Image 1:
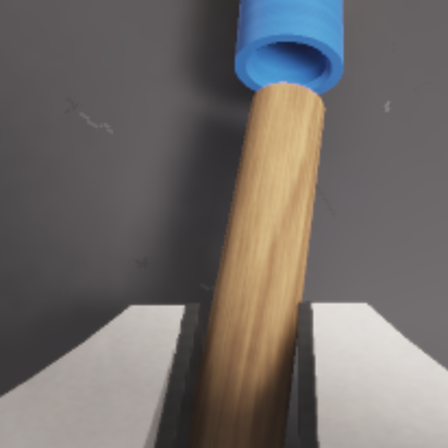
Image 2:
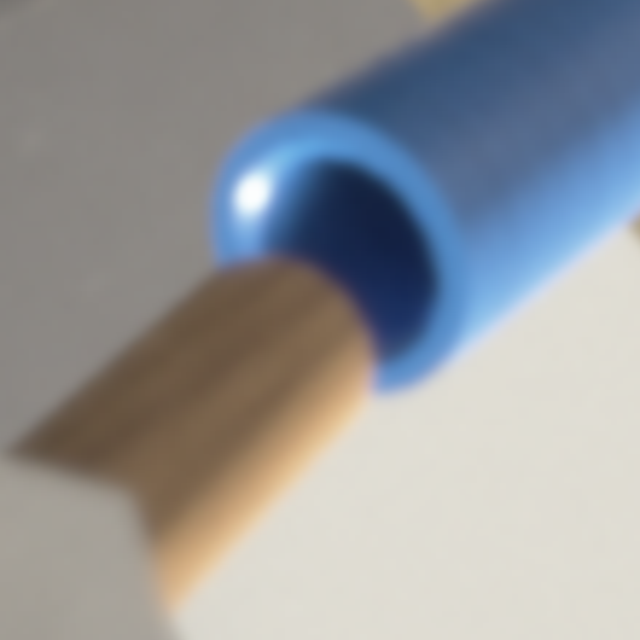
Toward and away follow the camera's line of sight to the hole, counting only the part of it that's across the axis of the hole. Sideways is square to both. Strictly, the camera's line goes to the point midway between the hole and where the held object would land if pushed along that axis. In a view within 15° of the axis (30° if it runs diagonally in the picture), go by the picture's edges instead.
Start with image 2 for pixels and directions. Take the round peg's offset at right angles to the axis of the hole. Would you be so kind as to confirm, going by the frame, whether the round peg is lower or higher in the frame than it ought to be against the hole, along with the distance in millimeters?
Lower, 1.7 mm

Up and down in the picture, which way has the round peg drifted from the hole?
Down

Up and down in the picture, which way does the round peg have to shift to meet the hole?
Up

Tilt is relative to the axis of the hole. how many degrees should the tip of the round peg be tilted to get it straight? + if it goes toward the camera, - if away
+6°

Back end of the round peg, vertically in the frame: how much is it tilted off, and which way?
5°, down
